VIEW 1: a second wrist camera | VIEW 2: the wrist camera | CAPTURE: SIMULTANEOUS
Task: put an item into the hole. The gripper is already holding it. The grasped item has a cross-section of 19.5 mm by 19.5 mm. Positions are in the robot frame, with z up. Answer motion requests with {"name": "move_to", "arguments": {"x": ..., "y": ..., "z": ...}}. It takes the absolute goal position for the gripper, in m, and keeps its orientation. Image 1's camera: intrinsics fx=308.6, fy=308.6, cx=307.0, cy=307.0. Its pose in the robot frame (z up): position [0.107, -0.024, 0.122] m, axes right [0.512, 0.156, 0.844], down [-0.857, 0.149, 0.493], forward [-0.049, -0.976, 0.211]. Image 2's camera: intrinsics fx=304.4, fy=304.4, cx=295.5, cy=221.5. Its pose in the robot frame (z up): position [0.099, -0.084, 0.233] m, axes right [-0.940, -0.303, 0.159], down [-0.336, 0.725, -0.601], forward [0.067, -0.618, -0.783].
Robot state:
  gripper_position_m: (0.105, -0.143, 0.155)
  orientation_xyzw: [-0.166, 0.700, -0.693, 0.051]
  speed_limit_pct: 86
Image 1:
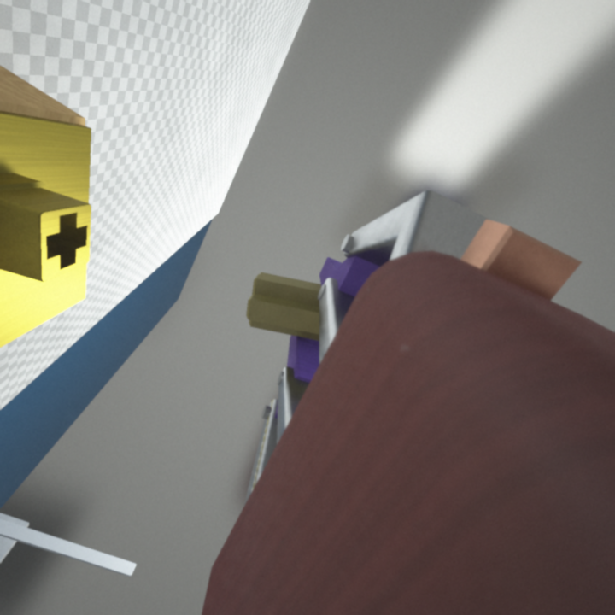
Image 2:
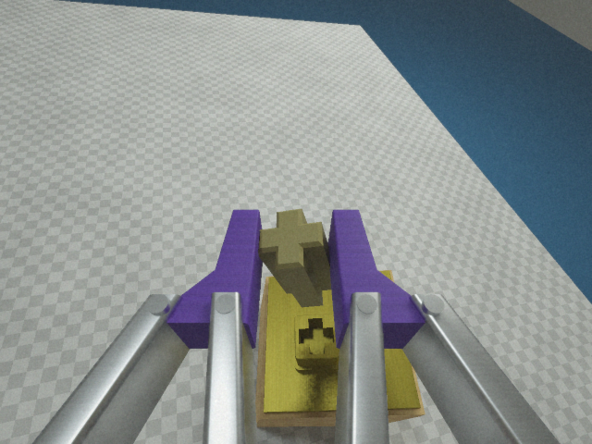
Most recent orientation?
[-0.166, 0.700, -0.693, 0.051]

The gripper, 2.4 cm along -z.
{"name": "move_to", "arguments": {"x": 0.105, "y": -0.143, "z": 0.131}}
